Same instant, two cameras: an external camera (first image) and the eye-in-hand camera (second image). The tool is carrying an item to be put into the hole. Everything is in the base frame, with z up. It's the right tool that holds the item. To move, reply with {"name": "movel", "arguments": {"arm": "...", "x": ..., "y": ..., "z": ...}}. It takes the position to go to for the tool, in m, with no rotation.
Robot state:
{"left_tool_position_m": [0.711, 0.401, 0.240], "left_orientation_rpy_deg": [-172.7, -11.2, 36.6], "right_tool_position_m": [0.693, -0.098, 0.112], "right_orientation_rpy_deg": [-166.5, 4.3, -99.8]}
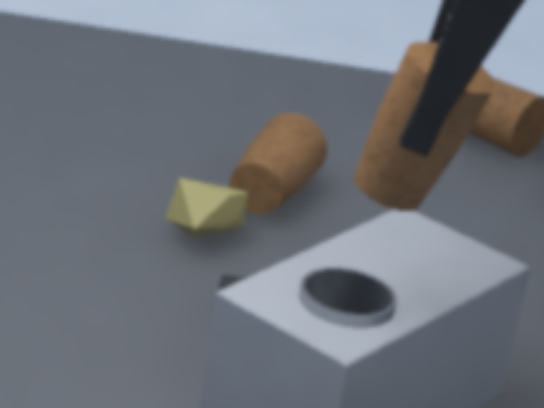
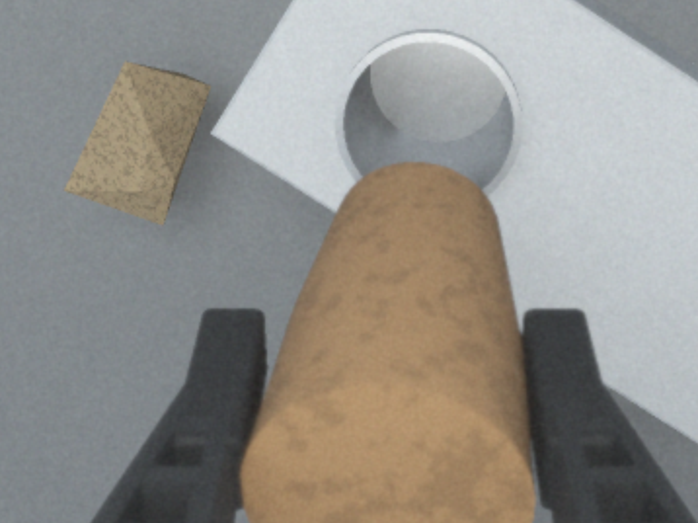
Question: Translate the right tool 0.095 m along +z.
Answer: {"name": "movel", "arguments": {"arm": "right", "x": 0.693, "y": -0.098, "z": 0.207}}
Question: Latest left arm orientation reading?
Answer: [-172.7, -11.2, 36.6]
